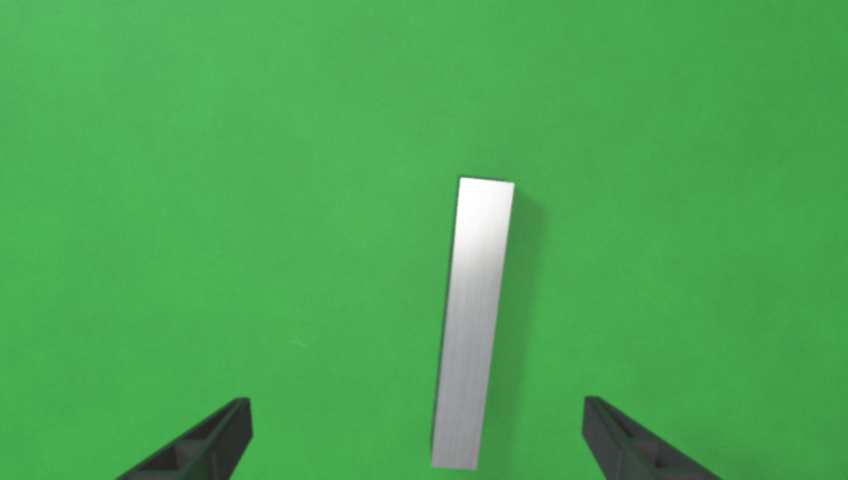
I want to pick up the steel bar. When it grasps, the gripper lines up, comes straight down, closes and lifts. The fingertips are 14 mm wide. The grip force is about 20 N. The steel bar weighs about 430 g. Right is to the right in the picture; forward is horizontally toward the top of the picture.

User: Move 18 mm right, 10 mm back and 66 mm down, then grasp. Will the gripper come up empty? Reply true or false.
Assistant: false
